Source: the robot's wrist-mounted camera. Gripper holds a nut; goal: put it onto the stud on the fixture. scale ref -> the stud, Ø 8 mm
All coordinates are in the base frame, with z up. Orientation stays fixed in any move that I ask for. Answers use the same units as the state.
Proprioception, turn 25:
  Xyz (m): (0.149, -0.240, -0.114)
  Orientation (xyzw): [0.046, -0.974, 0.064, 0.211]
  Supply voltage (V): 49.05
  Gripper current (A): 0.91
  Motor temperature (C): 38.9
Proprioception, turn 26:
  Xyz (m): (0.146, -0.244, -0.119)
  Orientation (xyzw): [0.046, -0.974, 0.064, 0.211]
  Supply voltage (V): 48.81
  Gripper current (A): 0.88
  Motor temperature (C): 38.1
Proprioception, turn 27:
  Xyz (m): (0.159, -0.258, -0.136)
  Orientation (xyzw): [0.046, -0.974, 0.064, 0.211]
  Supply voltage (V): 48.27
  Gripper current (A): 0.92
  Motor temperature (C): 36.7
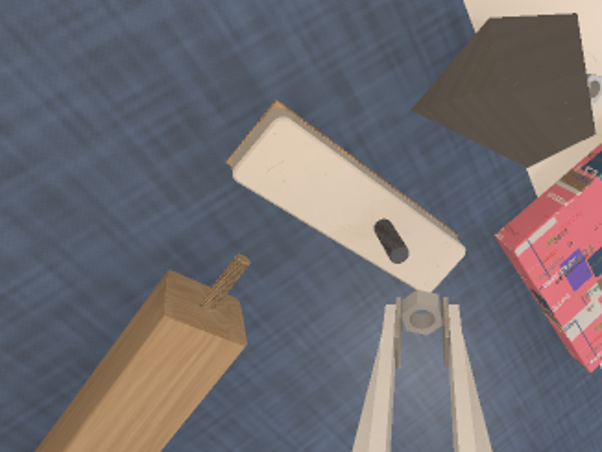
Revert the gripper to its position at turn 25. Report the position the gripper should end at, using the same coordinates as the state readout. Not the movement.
(0.149, -0.240, -0.114)
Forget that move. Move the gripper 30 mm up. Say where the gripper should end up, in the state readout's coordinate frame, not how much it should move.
(0.159, -0.258, -0.106)
